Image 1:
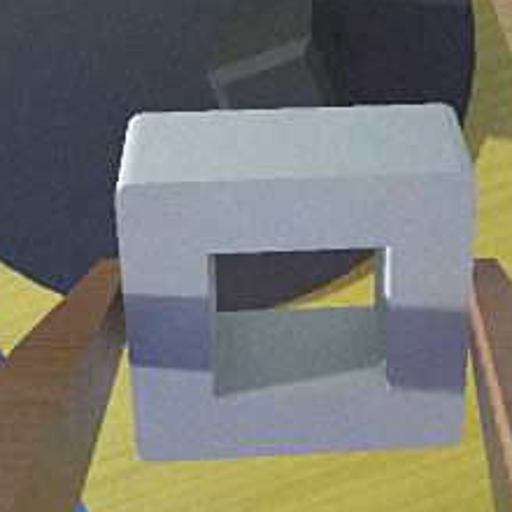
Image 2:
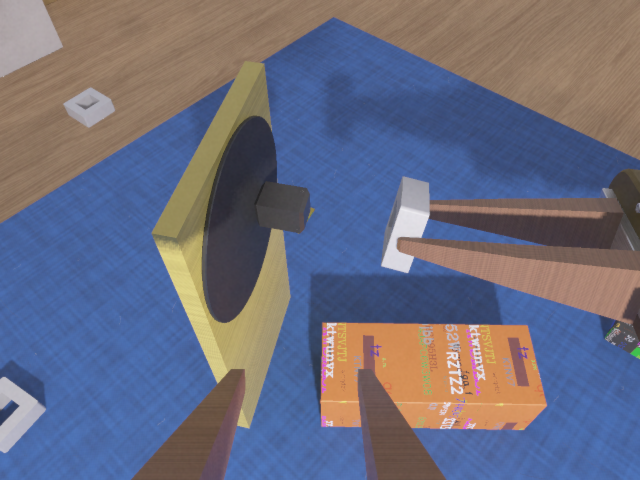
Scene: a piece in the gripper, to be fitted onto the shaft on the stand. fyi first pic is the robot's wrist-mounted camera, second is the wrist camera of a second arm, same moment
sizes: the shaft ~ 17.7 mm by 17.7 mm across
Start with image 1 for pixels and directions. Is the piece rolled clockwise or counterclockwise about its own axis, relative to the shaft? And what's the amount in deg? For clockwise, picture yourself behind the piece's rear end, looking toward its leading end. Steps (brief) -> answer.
Across its leading end, its midline runs from x=137, y=249 to x=449, y=237
Matched to the shaft, that would run from x=151, y=295 to x=441, y=190
So it's rolled about 21° clockwise
Answer: Clockwise, 21°
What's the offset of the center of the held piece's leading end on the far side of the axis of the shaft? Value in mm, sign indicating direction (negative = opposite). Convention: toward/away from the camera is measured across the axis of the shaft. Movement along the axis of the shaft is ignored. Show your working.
Image 1: leading end at x=295, y=243, shaft at x=278, y=109
Image 2: leading end at x=391, y=220, shaft at x=307, y=211
Let g be the gap along the axis, d the offset away from image 1's camera, and s the offset to the right in image 1
s ≈ 3.6 mm
In image 1 it looks 15.7 mm out along the axis: 0.38 g + 0.92 d - 0.02 s = 15.7
In image 2 it looks 45.3 mm out along the axis: 0.98 g + 0.08 d + 0.17 s = 45.3
Solving: g = 45.7 mm, d = -1.8 mm
Answer: -1.8
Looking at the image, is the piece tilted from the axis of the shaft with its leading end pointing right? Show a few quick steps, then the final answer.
Leading end at x=295, y=243
10 mm back along its center line: x=298, y=297
If it were straight, that would be at x=293, y=287
The difference has a component of 6.0 px right
At about 8.96 px/mm, that's 6.0 / 8.96 = 0.7 mm
Its rear end leans asin(0.7 / 10) = 4° that way, so its leading end points left
Answer: No
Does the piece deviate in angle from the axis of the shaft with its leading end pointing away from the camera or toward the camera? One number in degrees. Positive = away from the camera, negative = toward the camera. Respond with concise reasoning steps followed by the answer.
If it were straight, the piece would be seen about 29° from end-on
It's seen about 36° from end-on
Its rear end leans 36 - 29 = 7° away from the camera, so its leading end points toward the camera
Answer: -7
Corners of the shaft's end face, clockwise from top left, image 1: x=221, y=86, x=303, y=55, x=335, y=131, x=254, y=161
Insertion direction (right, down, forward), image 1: [-0.02, -0.27, 0.96]
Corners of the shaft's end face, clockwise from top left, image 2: x=309, y=193, x=310, y=210, x=304, y=229, x=303, y=212
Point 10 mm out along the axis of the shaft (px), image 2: x=325, y=214
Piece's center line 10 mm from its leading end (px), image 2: x=410, y=225
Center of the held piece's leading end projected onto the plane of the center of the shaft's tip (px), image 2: x=308, y=206
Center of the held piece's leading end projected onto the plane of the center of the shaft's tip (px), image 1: x=302, y=100
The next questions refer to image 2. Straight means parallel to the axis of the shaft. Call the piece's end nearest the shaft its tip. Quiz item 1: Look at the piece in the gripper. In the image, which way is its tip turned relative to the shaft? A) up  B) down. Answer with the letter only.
A
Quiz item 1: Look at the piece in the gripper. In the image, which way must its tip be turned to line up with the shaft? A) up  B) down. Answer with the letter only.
B
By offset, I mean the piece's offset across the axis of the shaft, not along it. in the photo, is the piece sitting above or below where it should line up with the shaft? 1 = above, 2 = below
1
